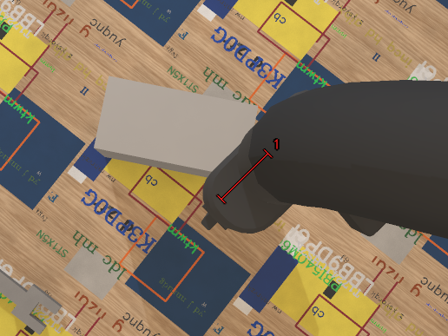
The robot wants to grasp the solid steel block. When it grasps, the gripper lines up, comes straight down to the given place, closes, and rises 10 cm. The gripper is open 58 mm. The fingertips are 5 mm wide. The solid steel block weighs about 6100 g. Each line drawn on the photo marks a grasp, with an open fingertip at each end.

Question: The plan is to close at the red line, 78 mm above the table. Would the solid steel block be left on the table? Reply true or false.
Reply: true
